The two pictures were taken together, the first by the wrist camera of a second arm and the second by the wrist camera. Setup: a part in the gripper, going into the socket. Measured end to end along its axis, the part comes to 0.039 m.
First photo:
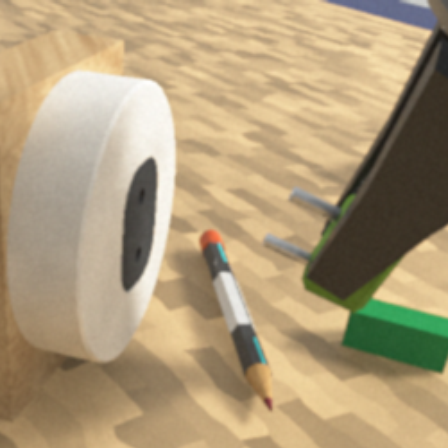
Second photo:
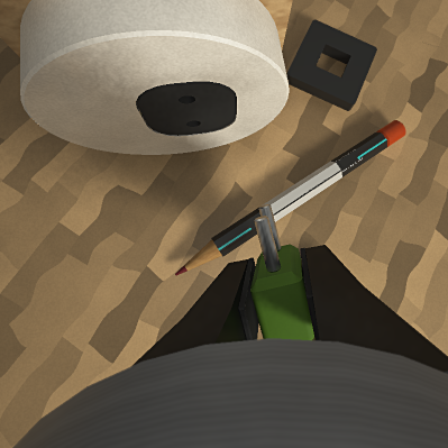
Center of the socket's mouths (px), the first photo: x=140, y=226
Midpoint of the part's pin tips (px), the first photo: x=277, y=216
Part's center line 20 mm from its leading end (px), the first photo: x=333, y=243
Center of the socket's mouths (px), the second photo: x=190, y=112
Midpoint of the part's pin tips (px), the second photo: x=262, y=211
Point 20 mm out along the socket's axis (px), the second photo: x=197, y=166
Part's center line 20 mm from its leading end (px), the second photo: x=277, y=269
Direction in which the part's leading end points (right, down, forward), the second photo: [-0.24, -0.97, -0.10]
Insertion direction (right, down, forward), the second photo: [-0.18, -0.95, 0.24]
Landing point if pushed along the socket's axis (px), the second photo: x=244, y=102
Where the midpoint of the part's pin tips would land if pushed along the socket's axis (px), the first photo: x=159, y=195

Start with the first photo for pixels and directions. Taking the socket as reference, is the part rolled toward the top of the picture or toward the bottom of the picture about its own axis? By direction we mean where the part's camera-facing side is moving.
Down

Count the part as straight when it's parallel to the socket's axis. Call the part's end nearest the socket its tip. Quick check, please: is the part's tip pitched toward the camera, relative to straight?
Yes

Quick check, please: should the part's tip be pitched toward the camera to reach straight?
No

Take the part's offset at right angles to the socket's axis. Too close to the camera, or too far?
Too far.

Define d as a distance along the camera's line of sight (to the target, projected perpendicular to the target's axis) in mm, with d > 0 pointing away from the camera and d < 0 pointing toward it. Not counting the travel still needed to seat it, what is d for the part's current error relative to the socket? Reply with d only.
16.0

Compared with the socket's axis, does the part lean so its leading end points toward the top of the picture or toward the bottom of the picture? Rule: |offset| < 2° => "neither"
Up

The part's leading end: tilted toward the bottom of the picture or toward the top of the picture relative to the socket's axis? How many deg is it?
Up, 15°

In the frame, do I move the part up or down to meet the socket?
down

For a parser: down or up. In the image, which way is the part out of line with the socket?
up

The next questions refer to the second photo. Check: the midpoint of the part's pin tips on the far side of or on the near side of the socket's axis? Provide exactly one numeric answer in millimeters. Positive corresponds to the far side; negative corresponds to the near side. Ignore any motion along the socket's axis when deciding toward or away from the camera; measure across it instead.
-3.3
